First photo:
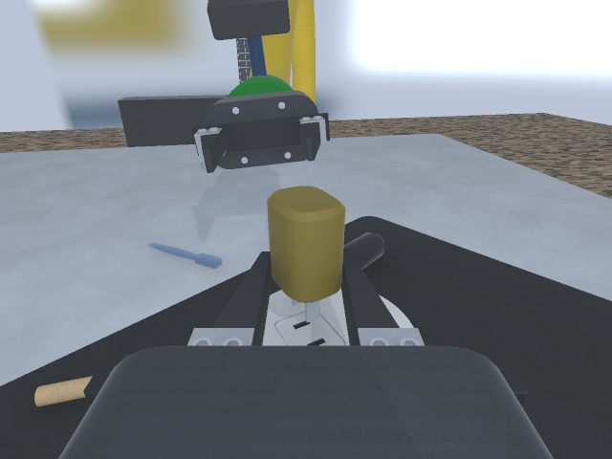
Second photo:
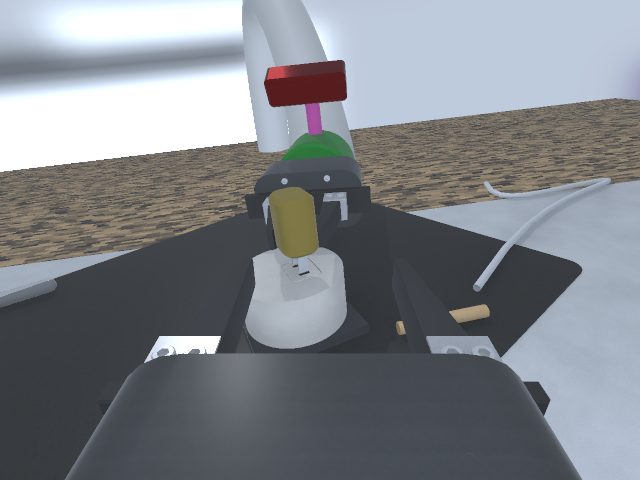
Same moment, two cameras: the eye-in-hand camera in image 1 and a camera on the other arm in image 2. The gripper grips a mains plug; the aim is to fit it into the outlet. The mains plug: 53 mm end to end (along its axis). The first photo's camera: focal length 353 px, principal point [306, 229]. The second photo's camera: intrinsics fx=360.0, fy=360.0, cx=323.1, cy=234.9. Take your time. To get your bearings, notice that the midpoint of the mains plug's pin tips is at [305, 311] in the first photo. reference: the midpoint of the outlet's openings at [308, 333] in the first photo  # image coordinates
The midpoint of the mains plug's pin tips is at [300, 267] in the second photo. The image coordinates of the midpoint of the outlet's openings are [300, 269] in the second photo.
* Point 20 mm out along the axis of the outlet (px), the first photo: [308, 295]
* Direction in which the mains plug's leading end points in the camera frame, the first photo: [0.00, 0.90, 0.44]
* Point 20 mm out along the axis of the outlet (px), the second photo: [297, 244]
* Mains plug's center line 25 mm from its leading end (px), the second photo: [295, 234]
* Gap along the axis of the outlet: 5.8 mm
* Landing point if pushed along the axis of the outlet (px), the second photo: [301, 275]
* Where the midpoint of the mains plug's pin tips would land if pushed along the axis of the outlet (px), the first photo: [305, 321]

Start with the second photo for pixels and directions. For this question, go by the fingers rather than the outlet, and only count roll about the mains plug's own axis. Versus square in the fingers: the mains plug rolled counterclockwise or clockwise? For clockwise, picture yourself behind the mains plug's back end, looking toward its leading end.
Counterclockwise

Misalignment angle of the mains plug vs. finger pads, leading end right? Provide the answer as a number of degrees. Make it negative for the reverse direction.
0

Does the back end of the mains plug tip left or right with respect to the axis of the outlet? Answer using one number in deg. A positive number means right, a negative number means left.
0

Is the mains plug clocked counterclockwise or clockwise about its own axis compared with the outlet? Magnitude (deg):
0 deg

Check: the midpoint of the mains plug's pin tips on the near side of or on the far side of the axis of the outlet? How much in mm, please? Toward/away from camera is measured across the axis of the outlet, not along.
Near side, 7.6 mm

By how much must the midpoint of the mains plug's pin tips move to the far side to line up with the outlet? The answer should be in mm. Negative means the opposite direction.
7.6

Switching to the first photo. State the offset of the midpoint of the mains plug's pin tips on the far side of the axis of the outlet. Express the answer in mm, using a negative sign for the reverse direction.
7.5

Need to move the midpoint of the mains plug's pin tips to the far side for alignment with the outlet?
No
